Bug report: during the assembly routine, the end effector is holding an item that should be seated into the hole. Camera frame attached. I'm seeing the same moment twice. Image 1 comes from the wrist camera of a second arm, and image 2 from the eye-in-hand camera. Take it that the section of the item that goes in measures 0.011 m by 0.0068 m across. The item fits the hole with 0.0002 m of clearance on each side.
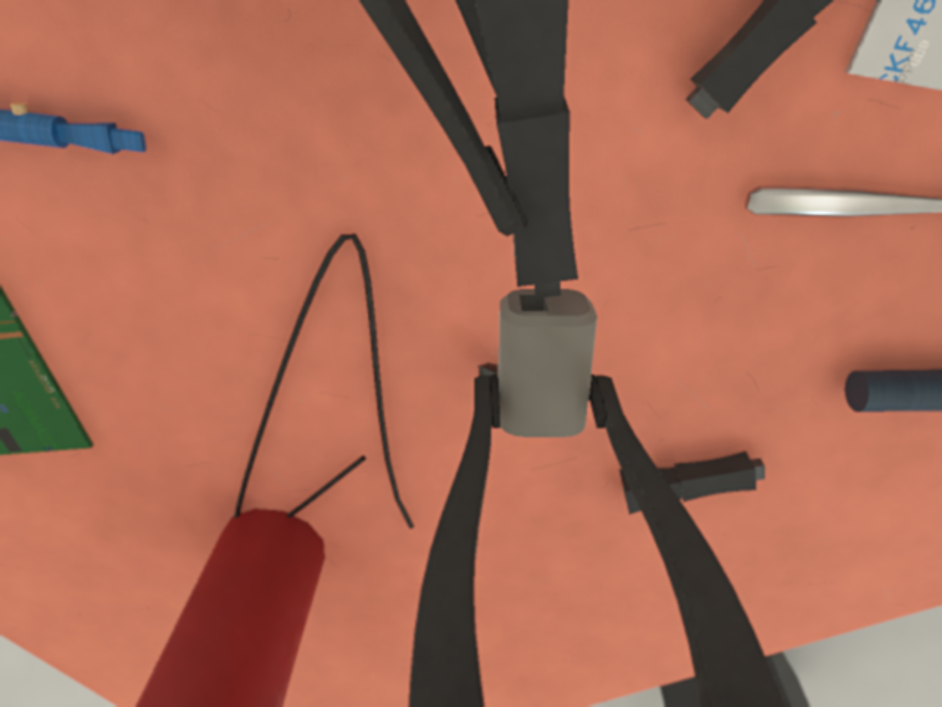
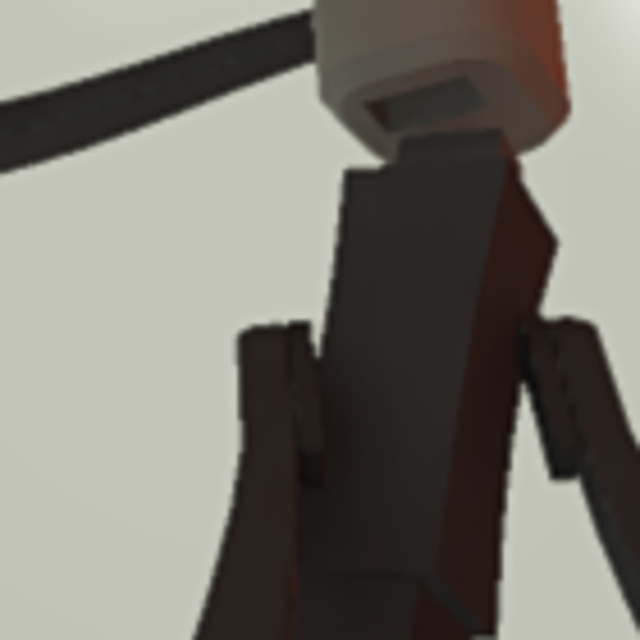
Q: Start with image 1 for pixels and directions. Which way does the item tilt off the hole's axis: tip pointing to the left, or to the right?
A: right
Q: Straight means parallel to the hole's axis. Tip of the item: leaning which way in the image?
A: Right
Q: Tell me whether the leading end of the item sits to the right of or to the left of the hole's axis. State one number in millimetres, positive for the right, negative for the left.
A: +3.3
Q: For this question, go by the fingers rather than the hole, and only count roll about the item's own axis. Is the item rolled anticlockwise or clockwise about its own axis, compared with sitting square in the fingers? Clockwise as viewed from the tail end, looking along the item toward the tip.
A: anticlockwise
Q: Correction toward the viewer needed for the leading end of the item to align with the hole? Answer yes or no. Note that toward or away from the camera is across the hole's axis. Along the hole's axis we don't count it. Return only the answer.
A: yes
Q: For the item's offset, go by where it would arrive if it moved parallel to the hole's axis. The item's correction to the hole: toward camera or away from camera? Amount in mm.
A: Toward camera, 2.6 mm.
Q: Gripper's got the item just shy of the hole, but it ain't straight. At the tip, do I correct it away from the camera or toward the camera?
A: Toward
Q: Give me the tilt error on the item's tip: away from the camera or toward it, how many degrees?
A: Away from the camera, 12°
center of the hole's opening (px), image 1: [533, 302]
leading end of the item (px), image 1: [546, 286]
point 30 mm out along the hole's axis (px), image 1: [538, 192]
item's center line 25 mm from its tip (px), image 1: [539, 202]
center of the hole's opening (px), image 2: [426, 105]
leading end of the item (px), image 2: [463, 149]
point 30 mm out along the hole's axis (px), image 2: [448, 381]
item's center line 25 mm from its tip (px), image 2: [421, 369]
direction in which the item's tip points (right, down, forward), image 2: [0.21, -0.85, 0.48]
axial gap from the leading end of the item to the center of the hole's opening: 4.0 mm
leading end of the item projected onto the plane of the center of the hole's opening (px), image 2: [460, 115]
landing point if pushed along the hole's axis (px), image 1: [545, 299]
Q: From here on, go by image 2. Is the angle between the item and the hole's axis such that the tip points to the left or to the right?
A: right
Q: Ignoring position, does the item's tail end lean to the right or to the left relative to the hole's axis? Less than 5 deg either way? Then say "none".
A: left
